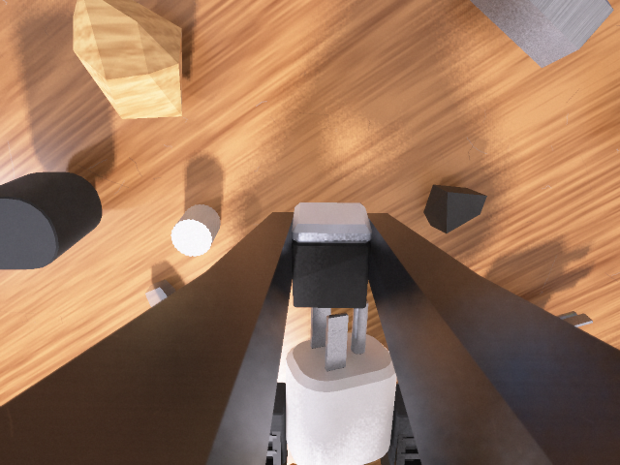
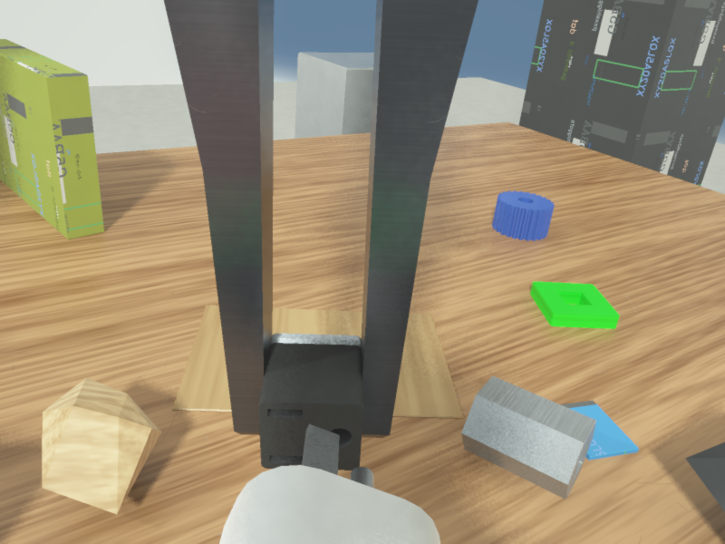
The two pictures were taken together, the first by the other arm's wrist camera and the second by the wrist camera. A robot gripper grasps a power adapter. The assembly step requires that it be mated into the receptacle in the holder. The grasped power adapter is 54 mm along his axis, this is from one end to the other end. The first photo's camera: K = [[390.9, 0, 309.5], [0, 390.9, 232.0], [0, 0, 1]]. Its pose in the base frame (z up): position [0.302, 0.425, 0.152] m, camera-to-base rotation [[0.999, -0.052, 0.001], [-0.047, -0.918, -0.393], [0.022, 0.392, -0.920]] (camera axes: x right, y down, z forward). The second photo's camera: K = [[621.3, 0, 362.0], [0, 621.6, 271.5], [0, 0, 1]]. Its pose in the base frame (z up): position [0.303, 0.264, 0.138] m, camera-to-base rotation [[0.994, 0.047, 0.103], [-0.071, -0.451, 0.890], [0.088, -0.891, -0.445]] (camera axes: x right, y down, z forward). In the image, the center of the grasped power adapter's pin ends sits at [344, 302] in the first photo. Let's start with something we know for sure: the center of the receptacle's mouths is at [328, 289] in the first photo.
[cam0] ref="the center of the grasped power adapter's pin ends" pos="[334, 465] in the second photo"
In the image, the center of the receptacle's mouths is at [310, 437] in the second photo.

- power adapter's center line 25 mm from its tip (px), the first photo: [340, 370]
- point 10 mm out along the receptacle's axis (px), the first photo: [328, 315]
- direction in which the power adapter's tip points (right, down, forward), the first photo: [0.02, -0.96, -0.29]
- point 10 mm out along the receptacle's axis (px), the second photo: [307, 475]
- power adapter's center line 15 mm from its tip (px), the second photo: [331, 519]
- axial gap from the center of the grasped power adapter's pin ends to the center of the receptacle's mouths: 5.8 mm
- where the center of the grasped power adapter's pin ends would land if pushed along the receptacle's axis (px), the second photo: [335, 443]
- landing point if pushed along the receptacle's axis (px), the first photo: [345, 286]
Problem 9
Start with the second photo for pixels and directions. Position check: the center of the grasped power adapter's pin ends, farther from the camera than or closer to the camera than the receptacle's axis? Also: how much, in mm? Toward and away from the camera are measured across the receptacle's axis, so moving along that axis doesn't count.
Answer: 1.4 mm farther
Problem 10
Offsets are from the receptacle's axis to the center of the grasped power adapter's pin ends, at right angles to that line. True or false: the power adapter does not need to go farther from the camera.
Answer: True
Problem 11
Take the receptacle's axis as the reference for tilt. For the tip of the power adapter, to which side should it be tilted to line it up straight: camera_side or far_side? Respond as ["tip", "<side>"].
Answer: ["tip", "camera_side"]
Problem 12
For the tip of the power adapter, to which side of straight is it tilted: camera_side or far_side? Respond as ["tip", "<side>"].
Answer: ["tip", "far_side"]
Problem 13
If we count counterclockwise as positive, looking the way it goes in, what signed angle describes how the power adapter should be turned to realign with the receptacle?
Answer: 21°
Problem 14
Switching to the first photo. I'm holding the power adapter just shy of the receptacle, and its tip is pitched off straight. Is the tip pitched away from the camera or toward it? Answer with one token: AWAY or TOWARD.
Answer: AWAY
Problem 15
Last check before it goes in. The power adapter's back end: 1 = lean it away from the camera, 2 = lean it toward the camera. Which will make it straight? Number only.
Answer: 1
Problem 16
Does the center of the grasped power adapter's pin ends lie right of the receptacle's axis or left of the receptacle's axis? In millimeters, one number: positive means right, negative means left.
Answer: 4.9
